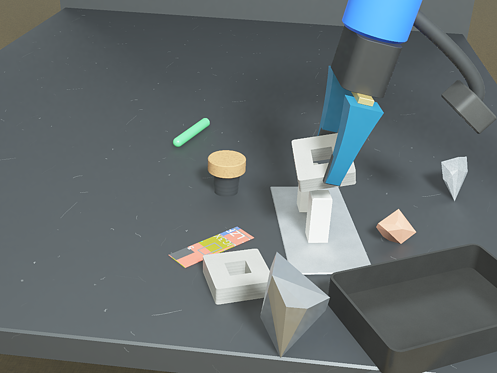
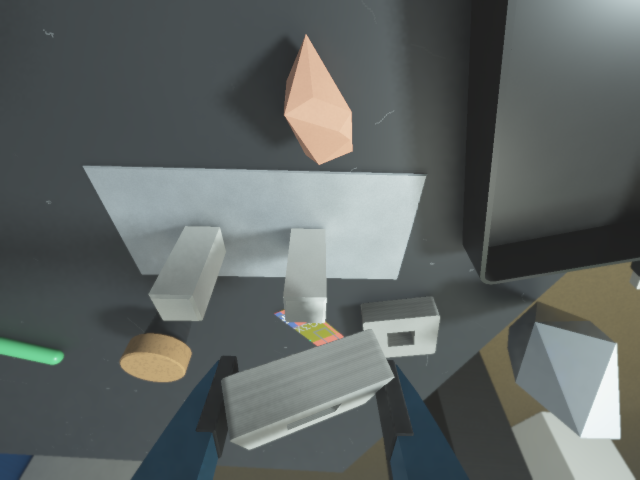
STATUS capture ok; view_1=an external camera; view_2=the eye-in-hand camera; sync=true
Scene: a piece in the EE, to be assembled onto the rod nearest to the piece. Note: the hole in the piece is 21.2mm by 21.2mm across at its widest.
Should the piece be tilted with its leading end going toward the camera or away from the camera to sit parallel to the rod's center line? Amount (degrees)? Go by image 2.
Away, 12°
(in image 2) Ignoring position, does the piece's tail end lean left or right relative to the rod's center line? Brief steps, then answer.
Leading end at [300, 371]
10 mm back along its center line: [307, 396]
If it were straight, that would be at [298, 396]
The difference has a component of 8.7 px right
At about 2.5 px/mm, that's 8.7 / 2.5 = 3.5 mm
Its tail end leans asin(3.5 / 10) = 20° that way, so its leading end points left
Answer: Right
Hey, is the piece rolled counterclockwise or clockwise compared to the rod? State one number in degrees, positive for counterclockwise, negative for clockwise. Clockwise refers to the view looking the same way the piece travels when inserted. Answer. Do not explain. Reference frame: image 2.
-1
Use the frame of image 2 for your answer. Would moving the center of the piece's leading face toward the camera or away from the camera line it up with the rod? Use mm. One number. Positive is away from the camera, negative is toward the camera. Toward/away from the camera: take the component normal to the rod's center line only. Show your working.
Image 2: leading end at [300, 371], rod at [304, 312]
Image 1: leading end at [323, 167], rod at [320, 193]
Let g be the gap along the axis, d the offset away from image 2's camera, and s the offset to the right in image 2
s ≈ -0.8 mm
In image 2 it looks 24.3 mm out along the axis: 0.82 g + 0.57 d = 24.3
In image 1 it looks 0.1 mm across the axis (right is positive): -0.98 d + 0.18 s = 0.1
Solving: g = 29.8 mm, d = -0.2 mm
Answer: 0.2
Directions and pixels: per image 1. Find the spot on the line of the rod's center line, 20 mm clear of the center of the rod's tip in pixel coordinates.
[322, 176]
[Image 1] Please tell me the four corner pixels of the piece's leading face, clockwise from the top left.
[292, 152], [346, 143], [356, 184], [299, 192]
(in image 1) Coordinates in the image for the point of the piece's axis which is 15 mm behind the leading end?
[322, 157]
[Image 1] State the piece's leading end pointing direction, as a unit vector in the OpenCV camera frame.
[0.14, 0.65, 0.75]
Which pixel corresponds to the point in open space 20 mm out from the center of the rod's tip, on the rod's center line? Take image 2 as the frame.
[303, 350]
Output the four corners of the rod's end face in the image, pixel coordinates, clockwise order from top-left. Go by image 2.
[285, 301], [323, 301], [322, 323], [287, 322]
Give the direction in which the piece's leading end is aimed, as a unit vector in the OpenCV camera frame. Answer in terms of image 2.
[-0.33, -0.77, 0.55]
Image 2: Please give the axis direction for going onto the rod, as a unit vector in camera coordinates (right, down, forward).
[0.00, -0.66, 0.75]
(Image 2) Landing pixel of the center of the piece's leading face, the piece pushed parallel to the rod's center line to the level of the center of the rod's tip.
[303, 312]
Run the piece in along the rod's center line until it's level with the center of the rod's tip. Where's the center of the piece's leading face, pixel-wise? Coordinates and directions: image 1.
[320, 193]
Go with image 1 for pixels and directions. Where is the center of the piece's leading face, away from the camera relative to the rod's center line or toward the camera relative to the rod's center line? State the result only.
Away
